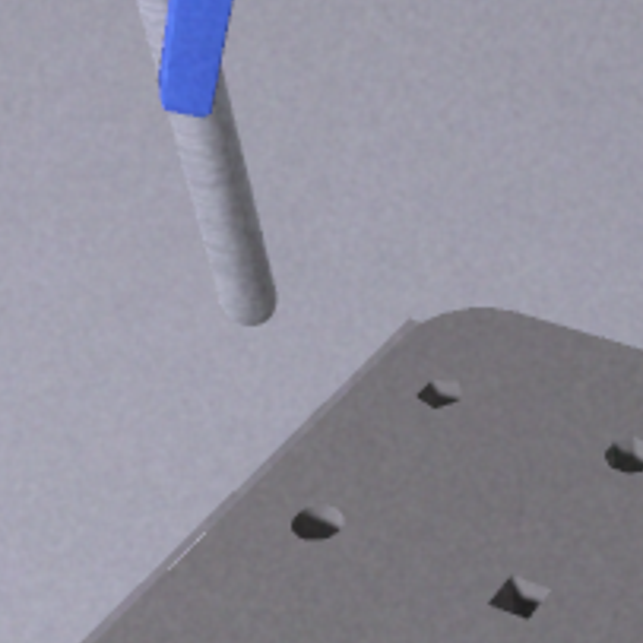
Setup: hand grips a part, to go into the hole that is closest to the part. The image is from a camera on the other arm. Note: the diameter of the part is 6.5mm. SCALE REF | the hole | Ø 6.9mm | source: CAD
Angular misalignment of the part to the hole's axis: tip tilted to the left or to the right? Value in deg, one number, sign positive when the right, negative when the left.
1

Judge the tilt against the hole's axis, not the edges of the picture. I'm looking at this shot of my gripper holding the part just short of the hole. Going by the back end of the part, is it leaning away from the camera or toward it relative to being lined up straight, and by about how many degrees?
Toward the camera, 4°

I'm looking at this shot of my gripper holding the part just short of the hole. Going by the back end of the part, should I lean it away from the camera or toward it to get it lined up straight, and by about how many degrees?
Away from the camera, 4°

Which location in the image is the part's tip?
(254, 319)

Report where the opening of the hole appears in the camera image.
(317, 522)

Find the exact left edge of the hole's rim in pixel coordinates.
(291, 528)

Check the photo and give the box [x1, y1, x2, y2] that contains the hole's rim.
[291, 505, 343, 540]

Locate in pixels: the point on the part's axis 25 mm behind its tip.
(205, 129)

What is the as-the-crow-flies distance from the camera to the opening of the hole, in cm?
21.6 cm

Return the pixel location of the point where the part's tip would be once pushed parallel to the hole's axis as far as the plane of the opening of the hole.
(301, 527)
